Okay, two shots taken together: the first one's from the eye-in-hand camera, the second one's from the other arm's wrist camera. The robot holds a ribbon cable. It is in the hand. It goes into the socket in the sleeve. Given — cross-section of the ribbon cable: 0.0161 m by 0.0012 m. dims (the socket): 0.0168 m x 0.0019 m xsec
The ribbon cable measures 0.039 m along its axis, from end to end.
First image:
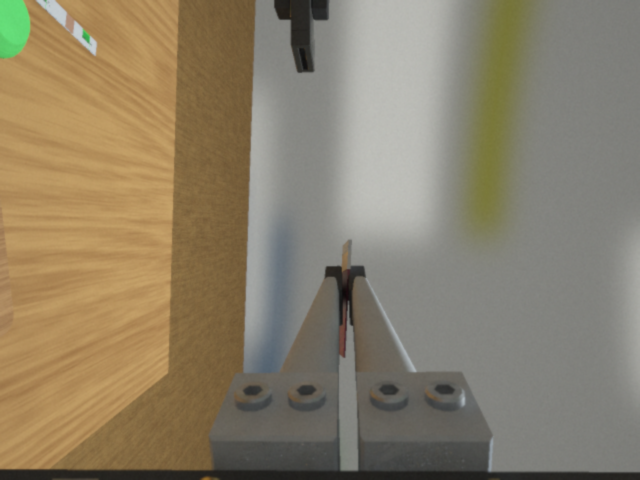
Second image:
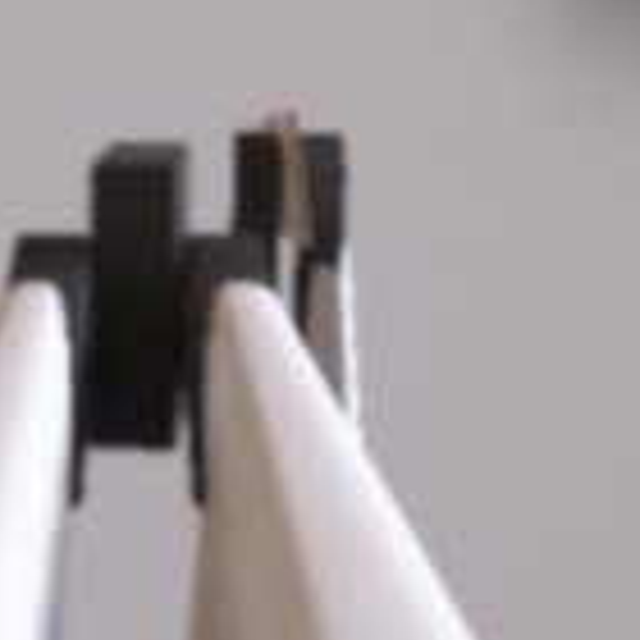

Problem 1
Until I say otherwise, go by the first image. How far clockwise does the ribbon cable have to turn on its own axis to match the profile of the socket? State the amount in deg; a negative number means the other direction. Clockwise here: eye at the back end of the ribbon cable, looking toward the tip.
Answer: -7
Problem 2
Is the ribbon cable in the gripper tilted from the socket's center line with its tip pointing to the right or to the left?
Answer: Right
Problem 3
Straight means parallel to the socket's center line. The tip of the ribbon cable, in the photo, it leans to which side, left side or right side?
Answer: right
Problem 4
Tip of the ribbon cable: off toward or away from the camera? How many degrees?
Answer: Away, 4°
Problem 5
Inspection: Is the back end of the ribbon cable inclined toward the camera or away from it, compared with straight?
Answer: The back end is inclined 4° toward the camera.
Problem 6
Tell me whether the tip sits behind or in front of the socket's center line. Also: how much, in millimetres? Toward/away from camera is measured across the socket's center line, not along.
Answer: Behind, 1.8 mm
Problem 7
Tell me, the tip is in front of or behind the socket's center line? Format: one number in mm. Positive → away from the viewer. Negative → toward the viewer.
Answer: 1.8
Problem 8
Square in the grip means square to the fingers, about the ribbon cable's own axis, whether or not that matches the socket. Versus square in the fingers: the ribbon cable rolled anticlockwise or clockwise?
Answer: Clockwise
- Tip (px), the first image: (347, 242)
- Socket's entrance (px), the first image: (303, 59)
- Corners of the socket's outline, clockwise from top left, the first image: (298, 48), (303, 48), (307, 70), (302, 70)
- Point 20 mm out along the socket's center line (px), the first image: (304, 113)
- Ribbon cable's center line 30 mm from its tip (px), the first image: (342, 328)
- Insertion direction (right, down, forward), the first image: [-0.02, -1.00, 0.08]
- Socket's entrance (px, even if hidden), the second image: (149, 267)
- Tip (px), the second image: (299, 178)
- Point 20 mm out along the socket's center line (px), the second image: (159, 241)
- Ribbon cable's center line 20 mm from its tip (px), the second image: (283, 176)
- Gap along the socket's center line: 66.8 mm
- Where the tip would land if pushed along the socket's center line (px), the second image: (317, 243)
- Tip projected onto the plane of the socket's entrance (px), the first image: (343, 61)
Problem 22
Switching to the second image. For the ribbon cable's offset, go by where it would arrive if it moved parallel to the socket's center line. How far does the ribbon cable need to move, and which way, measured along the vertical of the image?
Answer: 2.2 mm toward the bottom
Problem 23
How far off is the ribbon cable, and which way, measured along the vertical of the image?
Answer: 2.2 mm toward the top
